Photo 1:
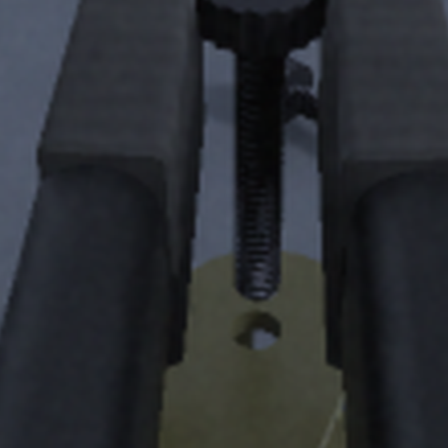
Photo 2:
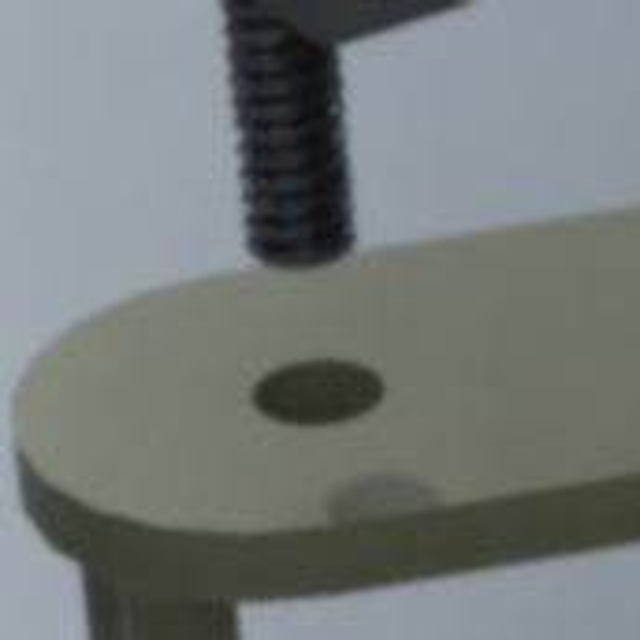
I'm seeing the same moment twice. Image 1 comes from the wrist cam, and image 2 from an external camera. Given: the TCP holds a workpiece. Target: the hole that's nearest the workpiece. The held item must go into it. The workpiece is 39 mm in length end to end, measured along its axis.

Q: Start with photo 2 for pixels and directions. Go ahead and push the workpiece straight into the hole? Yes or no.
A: Yes. It's lined up and straight, so push it straight in.
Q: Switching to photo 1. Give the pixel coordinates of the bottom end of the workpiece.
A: [257, 286]
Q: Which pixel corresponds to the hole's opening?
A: [255, 329]
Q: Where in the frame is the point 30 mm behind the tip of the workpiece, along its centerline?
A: [259, 63]
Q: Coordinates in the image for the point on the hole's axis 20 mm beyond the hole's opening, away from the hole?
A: [257, 202]
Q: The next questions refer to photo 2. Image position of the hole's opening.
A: [318, 392]
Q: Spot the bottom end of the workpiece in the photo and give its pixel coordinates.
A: [301, 244]
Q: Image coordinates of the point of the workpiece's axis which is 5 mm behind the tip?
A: [291, 141]
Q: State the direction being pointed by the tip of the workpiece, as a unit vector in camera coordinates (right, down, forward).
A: [0.01, 0.80, 0.61]
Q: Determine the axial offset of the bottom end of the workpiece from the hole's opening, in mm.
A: 7.3 mm
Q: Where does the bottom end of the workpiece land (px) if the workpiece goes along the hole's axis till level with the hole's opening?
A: [315, 392]
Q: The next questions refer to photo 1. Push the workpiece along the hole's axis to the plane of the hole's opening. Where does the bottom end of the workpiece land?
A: [256, 329]
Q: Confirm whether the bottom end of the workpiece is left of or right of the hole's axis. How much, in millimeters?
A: Right, 0.1 mm
